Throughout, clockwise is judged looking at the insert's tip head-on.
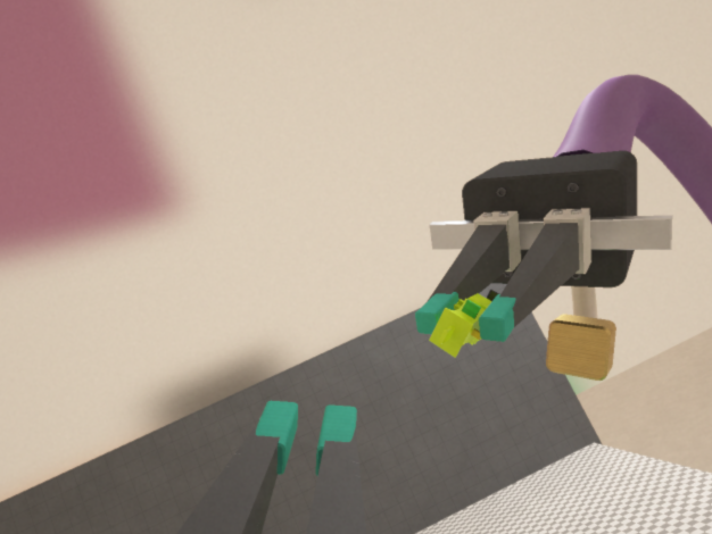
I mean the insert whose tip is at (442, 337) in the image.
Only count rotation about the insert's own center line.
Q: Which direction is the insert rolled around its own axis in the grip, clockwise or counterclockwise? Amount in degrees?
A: 28° clockwise
